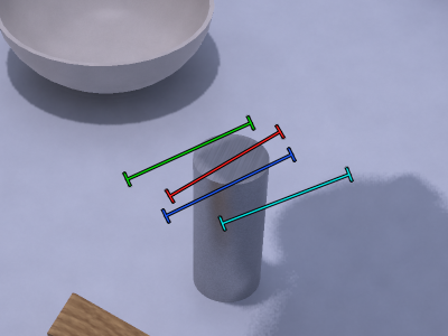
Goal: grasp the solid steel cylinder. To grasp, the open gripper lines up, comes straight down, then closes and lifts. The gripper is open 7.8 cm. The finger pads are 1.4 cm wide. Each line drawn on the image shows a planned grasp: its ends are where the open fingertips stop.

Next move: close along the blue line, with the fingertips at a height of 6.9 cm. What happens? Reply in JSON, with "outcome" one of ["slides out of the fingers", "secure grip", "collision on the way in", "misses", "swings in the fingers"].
{"outcome": "secure grip"}
